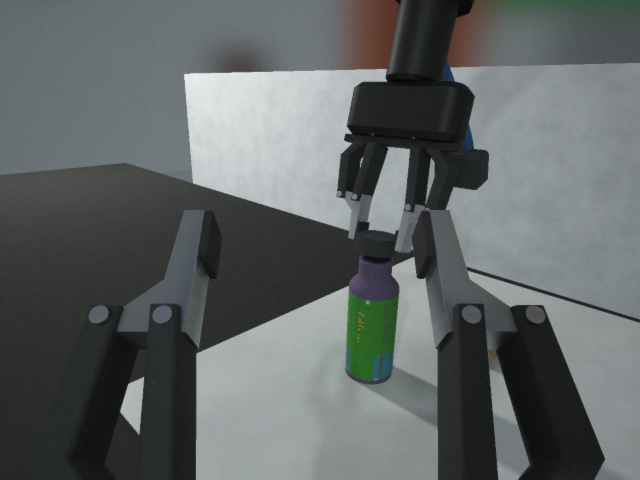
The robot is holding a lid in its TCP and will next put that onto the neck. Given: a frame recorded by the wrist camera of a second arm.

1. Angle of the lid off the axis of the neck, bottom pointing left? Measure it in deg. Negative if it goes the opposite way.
3
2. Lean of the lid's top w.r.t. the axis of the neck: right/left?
right
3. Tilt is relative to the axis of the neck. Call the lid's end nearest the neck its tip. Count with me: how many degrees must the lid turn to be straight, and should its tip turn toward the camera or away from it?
4 degrees, away from the camera.
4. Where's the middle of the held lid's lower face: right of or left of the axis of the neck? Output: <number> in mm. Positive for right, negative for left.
0
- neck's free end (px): x=376, y=258
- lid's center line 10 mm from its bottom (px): x=377, y=238
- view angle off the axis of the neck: 69 deg
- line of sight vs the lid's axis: 74 deg
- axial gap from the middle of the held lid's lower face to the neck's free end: 5 mm
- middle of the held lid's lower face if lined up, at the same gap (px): x=376, y=252
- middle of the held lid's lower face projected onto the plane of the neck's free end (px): x=375, y=257
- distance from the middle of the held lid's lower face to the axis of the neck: 3 mm
